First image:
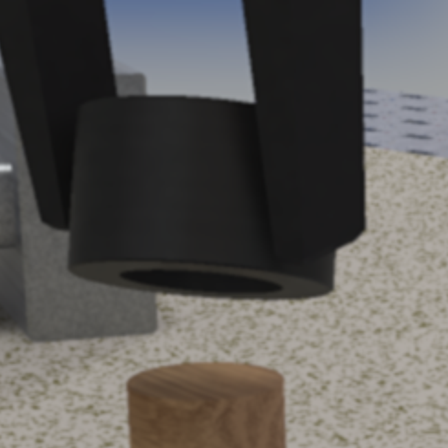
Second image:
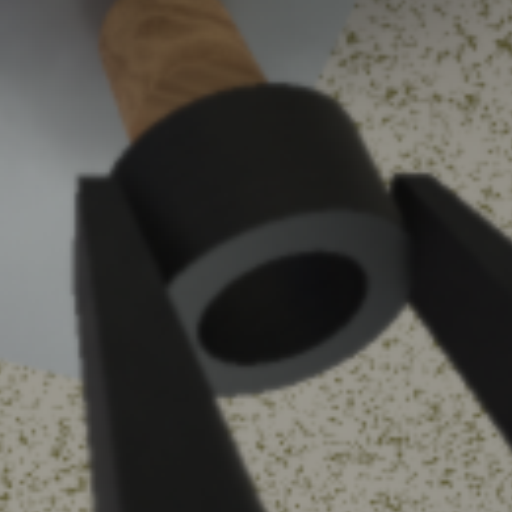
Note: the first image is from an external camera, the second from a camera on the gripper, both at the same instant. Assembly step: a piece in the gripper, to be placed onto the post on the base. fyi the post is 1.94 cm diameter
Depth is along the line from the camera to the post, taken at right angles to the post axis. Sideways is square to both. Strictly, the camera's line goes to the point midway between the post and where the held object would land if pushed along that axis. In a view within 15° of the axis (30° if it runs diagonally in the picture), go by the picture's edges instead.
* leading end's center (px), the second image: [230, 181]
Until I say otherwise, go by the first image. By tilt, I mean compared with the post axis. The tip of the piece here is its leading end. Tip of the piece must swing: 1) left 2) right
2
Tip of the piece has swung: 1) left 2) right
1
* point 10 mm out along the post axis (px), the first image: [202, 301]
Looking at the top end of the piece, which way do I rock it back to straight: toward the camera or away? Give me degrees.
Toward the camera, 19°
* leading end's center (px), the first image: [201, 281]
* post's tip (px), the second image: [208, 132]
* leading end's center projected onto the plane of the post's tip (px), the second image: [209, 133]
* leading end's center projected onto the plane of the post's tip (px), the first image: [205, 380]
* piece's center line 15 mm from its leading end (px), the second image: [271, 280]
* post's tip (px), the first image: [205, 380]
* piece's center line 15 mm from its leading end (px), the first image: [209, 160]
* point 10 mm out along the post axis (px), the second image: [225, 171]
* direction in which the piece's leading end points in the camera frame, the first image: [-0.06, 1.00, -0.02]
